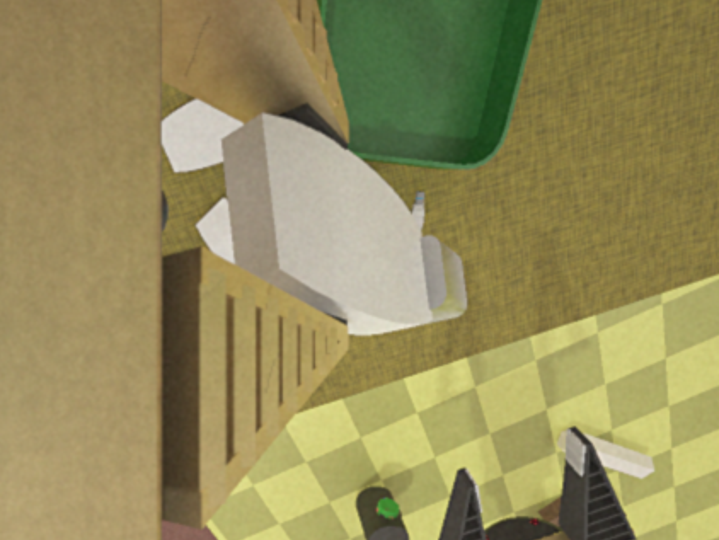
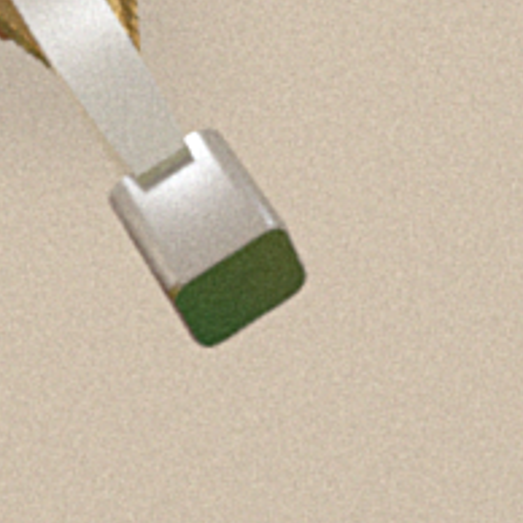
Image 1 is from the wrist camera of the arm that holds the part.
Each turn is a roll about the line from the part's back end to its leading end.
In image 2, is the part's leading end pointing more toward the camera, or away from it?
Toward
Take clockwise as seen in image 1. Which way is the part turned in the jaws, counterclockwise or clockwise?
Counterclockwise
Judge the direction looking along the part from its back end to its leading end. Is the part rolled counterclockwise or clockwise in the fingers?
Counterclockwise
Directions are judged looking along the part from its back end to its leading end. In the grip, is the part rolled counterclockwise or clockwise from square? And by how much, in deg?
7 deg counterclockwise
